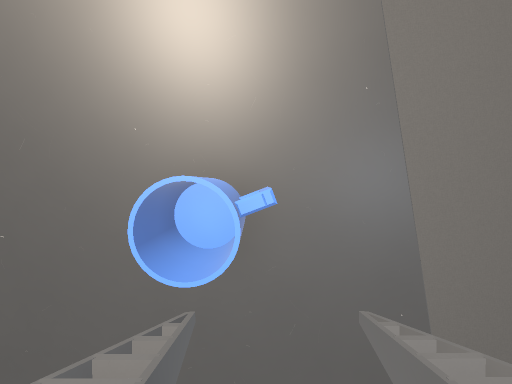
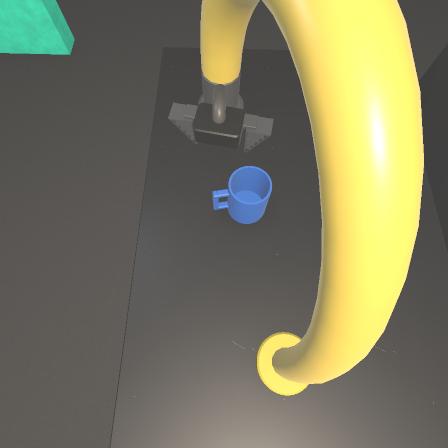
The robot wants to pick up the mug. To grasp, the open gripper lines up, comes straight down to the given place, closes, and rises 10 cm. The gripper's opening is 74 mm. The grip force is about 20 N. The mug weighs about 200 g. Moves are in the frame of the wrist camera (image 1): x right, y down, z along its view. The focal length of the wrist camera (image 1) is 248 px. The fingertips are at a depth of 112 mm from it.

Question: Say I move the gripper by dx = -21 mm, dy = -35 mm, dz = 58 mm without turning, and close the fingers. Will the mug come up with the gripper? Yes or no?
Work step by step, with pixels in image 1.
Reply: Open fingertips: (185, 222) and (292, 222)
Their height above the table: 79 mm
Way in: clear.
The fingers overlap it by 8 mm from their tips.
Width at the pads: 4 mm
Once gripped, the pads press on it head-on.
Weight: about 200 g
Center of mass: (207, 217), 29 mm horizontally from the middle of where it's gripped
The pads can hold that.
Answer: Yes

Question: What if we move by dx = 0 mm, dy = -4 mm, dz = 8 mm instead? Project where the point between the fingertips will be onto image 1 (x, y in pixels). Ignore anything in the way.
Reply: (275, 300)

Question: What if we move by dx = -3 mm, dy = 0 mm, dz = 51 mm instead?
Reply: (265, 277)
